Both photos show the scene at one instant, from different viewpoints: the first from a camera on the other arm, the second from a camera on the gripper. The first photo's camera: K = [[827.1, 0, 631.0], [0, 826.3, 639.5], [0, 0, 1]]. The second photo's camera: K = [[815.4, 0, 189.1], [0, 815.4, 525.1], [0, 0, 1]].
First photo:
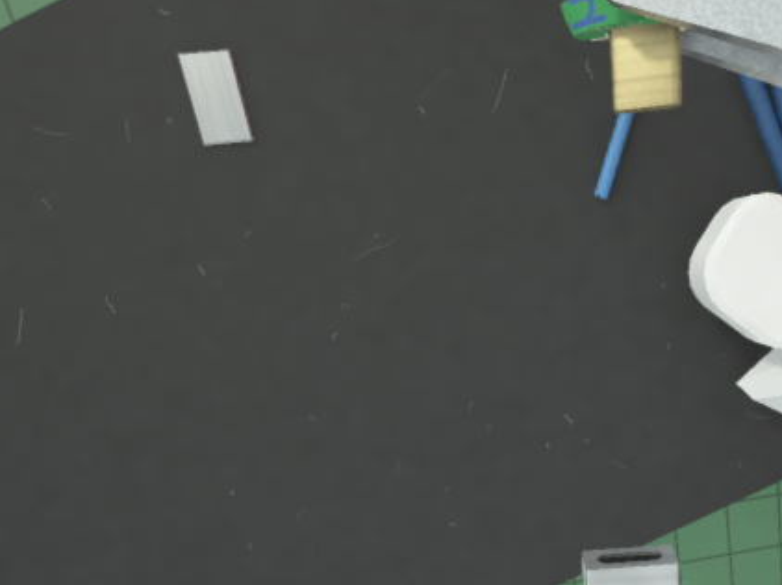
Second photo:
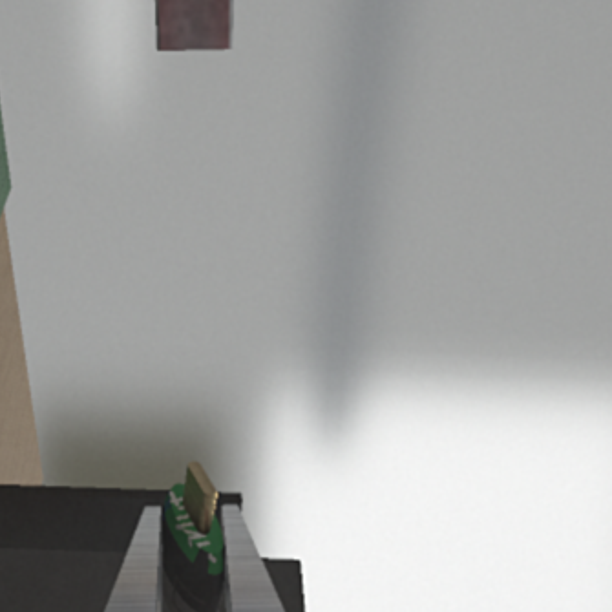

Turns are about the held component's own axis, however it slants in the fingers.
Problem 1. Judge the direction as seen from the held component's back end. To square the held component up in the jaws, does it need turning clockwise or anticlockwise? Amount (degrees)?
anticlockwise, 21 degrees
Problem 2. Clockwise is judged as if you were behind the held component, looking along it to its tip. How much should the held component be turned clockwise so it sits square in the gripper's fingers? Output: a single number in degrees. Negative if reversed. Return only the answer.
-21
